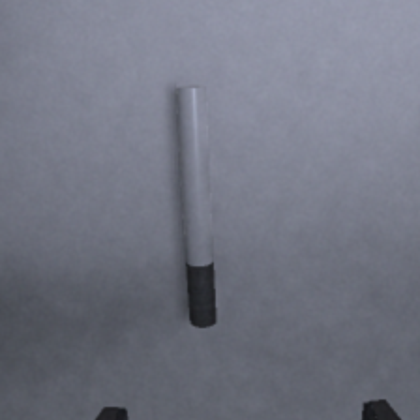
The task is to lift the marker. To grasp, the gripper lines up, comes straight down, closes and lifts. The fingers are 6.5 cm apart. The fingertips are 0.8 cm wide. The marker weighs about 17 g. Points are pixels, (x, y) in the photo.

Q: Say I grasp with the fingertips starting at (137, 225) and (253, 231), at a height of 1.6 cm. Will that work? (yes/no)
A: no
